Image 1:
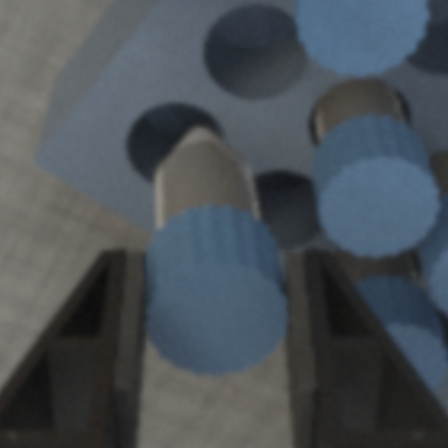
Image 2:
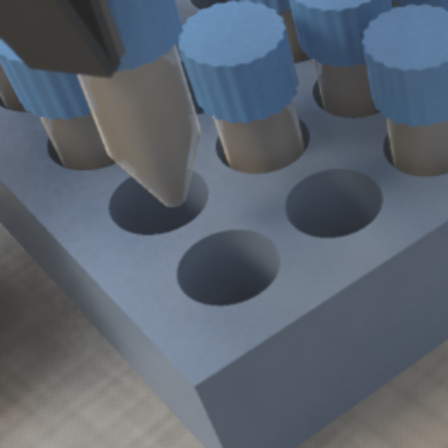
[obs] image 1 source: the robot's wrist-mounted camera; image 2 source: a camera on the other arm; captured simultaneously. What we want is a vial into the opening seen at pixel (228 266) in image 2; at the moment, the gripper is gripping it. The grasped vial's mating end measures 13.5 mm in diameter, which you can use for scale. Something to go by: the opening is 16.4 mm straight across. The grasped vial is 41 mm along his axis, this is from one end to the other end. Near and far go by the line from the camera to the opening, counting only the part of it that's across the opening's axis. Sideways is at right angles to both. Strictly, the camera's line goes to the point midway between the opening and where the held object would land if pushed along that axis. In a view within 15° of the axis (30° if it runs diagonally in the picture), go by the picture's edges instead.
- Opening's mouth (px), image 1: (176, 147)
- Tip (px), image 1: (200, 137)
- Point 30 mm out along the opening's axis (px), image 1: (170, 262)
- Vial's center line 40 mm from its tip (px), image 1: (216, 314)
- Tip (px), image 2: (174, 199)
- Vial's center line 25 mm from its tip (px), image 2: (128, 65)
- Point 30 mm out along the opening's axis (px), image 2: (177, 124)
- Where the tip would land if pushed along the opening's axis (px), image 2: (191, 243)
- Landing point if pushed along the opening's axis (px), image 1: (200, 104)
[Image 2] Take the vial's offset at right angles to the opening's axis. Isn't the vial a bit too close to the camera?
No
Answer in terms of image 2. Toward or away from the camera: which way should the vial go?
Toward the camera
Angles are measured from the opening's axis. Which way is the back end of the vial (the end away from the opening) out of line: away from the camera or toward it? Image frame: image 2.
Away from the camera
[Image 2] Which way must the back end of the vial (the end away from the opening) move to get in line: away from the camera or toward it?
Toward it
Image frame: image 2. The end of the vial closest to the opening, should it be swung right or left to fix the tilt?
It should be swung right.
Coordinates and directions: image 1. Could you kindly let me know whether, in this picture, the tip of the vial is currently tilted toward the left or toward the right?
The tip is tilted toward the left.
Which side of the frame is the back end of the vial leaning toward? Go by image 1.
Right
